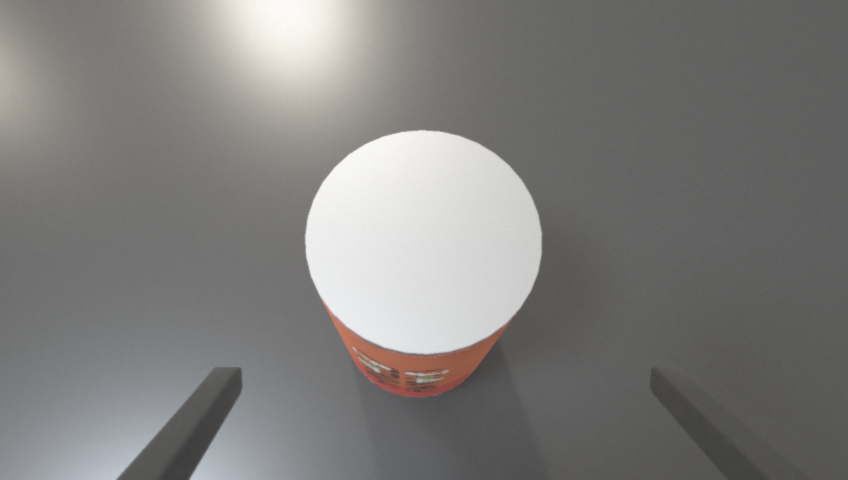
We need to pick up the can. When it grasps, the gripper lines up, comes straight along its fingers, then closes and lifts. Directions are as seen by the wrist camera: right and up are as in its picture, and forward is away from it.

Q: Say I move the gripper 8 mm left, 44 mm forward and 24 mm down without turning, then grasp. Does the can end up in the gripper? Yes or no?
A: No

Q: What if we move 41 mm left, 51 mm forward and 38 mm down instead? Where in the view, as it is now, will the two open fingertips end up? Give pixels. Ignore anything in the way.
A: [159, 461] and [468, 459]

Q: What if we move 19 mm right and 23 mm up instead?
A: [319, 285] and [726, 286]

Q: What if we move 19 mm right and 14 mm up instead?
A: [322, 322] and [729, 322]

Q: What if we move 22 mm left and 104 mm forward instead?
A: [261, 322] and [506, 322]

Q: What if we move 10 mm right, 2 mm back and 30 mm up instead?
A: [280, 254] and [693, 256]

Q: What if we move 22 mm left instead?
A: [151, 378] and [561, 378]

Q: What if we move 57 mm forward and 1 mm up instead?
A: [291, 337] and [590, 337]
